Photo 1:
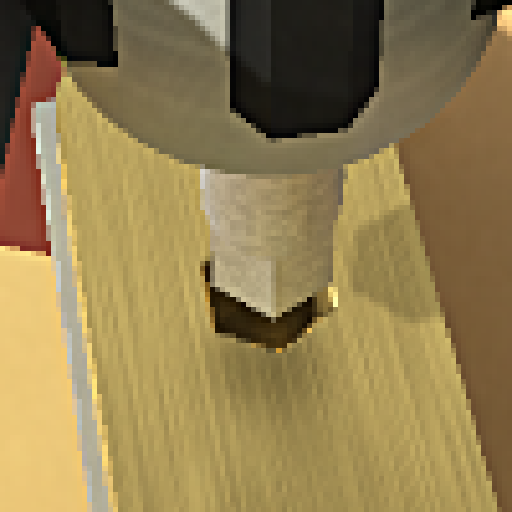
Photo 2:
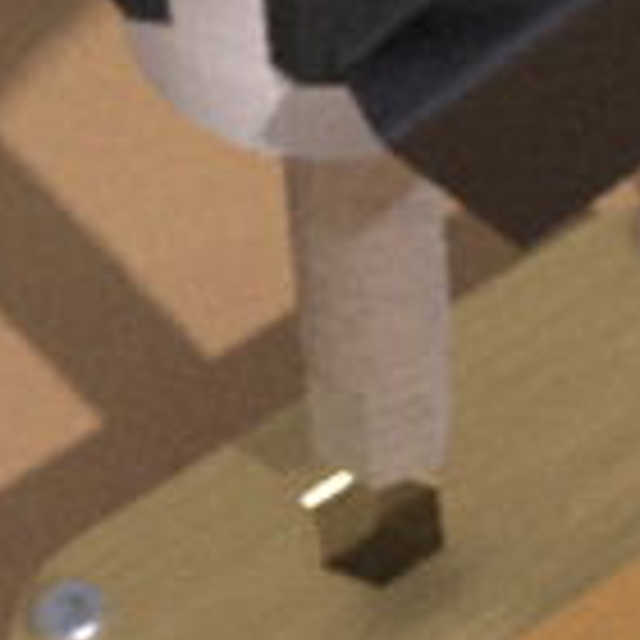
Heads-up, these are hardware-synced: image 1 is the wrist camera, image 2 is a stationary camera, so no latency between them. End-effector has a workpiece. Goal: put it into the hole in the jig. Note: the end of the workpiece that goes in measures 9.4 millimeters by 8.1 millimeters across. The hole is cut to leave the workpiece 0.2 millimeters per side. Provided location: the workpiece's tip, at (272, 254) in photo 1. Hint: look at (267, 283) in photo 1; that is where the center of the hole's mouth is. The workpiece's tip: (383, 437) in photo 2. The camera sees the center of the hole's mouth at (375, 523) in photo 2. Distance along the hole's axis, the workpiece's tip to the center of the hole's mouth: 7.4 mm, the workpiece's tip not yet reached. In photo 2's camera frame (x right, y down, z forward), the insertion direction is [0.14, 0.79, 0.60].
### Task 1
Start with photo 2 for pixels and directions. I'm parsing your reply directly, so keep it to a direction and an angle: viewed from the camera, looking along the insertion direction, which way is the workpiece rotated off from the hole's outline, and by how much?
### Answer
clockwise 12°
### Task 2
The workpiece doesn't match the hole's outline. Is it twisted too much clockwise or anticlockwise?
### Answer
clockwise
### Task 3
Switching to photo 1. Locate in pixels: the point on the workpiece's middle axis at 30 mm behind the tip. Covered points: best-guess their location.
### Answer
(271, 36)
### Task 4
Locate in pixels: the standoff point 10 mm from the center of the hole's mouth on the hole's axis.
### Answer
(270, 212)
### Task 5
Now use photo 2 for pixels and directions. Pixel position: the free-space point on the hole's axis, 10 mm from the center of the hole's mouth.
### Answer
(355, 424)
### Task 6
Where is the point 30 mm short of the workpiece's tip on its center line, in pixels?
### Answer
(356, 105)
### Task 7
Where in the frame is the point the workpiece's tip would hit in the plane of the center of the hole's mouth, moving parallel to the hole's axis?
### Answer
(398, 510)
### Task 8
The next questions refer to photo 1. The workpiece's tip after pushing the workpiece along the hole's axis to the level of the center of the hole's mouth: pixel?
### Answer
(270, 306)
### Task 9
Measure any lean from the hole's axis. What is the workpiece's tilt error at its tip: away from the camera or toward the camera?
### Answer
The tip is off by 4° away from the camera.
